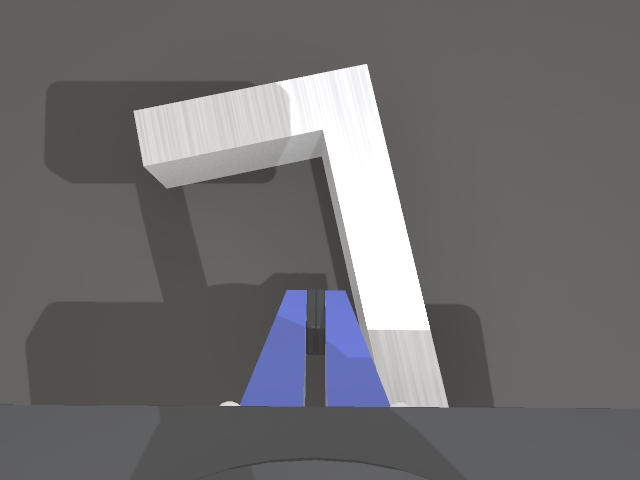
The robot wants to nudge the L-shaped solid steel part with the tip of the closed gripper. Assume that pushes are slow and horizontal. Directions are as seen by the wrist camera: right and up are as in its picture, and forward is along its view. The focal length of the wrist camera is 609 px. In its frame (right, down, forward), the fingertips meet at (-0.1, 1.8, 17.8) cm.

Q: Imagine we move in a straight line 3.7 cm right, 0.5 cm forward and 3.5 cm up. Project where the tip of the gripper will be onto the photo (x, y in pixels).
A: (437, 185)

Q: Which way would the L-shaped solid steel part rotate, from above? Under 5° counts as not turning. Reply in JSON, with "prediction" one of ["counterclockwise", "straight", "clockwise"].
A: {"prediction": "counterclockwise"}
